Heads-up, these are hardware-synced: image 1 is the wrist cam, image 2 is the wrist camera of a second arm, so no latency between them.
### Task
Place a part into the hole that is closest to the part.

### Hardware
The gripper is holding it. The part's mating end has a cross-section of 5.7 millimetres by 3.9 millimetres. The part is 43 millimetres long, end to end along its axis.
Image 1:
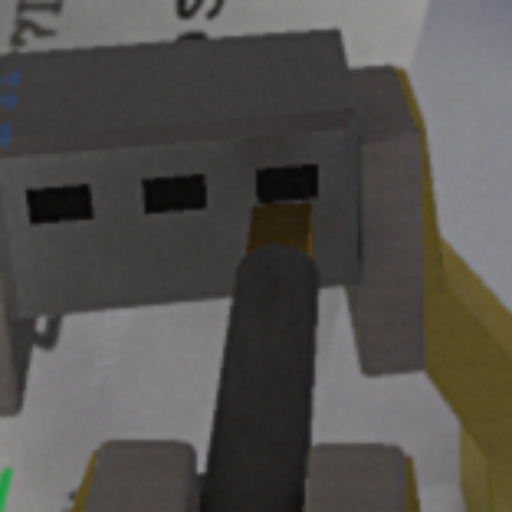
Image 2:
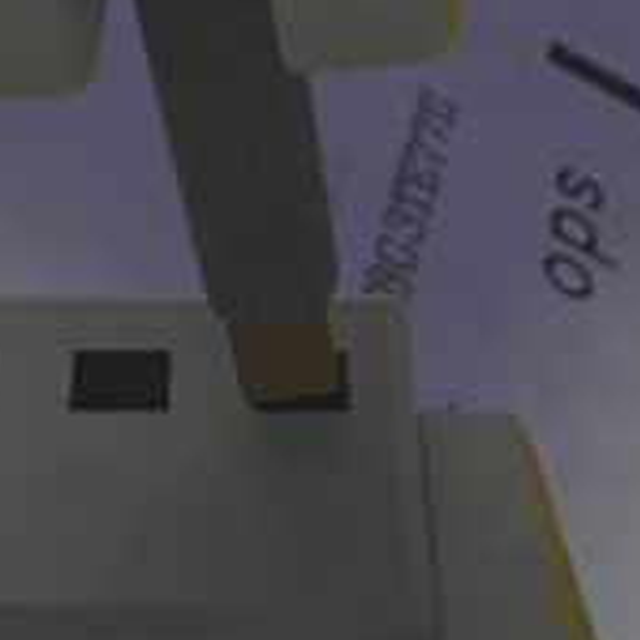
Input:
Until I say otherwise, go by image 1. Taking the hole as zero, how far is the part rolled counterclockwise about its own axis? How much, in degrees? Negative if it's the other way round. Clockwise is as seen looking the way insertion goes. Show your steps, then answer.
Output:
Across its tip, its midline runs from [254, 220] to [313, 217]
Matched to the hole, that would run from [254, 219] to [313, 219]
So it's rolled about 3° counterclockwise
Answer: 3

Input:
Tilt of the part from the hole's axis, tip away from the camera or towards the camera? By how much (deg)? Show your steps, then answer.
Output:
If it were straight, the part would be seen about 40° from end-on
It's seen about 39° from end-on
Its tail end leans 40 - 39 = 1° towards the camera, so its tip points away from the camera
Answer: away, 1°

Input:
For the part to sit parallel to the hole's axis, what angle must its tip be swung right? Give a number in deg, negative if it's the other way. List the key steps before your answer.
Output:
Tip at [283, 219]
30 mm back along its center line: [257, 470]
If it were straight, that would be at [312, 474]
The difference has a component of 54.1 px left
At about 13.1 px/mm, that's 54.1 / 13.1 = 4.1 mm
Its tail end leans asin(4.1 / 30) = 8° that way, so its tip points right
Answer: -8

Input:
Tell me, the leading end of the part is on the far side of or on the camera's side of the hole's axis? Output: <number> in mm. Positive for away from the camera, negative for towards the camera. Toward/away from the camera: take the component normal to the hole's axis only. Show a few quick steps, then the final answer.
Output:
Image 1: tip at [283, 219], hole at [287, 183]
Image 2: tip at [290, 370], hole at [299, 380]
Let g be the gap along the axis, d the offset away from image 1's camera, and s the offset to the right in image 1
s ≈ -0.7 mm
In image 1 it looks 3.2 mm out along the axis: 0.62 g + 0.78 d = 3.2
In image 2 it looks 0.6 mm out along the axis: 0.57 g - 0.82 d + 0.09 s = 0.6
Solving: g = 3.3 mm, d = 1.5 mm
Answer: 1.5

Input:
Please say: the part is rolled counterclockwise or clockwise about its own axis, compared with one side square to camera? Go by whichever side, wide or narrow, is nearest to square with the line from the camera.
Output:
counterclockwise
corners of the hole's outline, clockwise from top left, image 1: [255, 169], [317, 163], [318, 198], [257, 204]
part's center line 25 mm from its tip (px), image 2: [227, 59]
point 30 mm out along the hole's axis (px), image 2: [308, 19]
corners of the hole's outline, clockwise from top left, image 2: [249, 350], [347, 350], [350, 411], [249, 411]
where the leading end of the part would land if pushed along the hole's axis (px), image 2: [289, 403]
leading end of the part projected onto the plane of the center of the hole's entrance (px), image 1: [281, 197]
